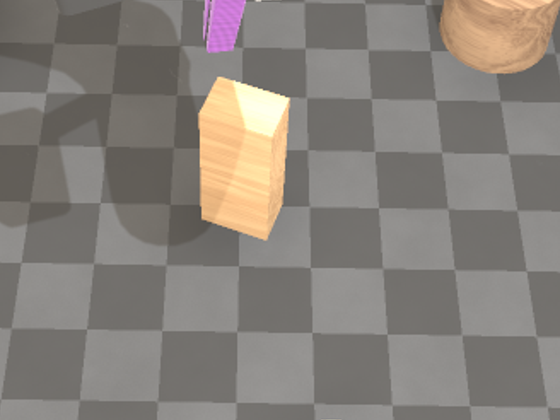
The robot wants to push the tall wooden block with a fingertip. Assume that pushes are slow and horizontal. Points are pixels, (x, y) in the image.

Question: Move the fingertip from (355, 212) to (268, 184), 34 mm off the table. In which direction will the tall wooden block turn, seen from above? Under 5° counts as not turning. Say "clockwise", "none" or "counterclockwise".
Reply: none
